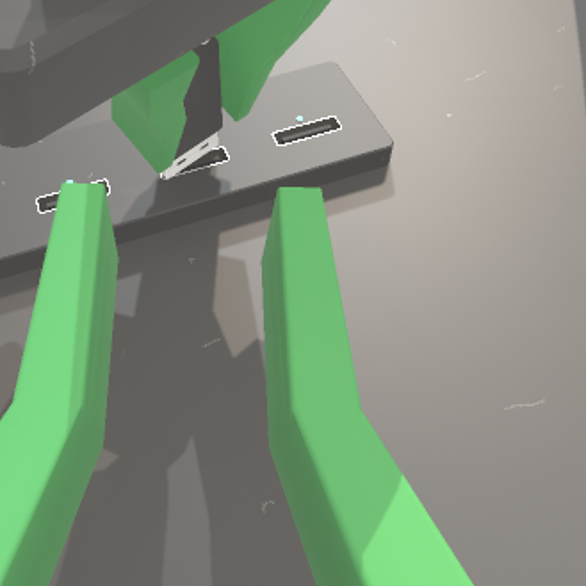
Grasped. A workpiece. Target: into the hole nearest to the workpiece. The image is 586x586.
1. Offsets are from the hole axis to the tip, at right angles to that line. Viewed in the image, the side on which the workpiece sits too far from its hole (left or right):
Left
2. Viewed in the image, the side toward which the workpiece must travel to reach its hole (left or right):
Right
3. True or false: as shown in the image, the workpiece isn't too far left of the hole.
False
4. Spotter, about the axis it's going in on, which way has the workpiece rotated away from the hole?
Counterclockwise
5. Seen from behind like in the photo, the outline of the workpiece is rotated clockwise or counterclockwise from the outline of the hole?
counterclockwise
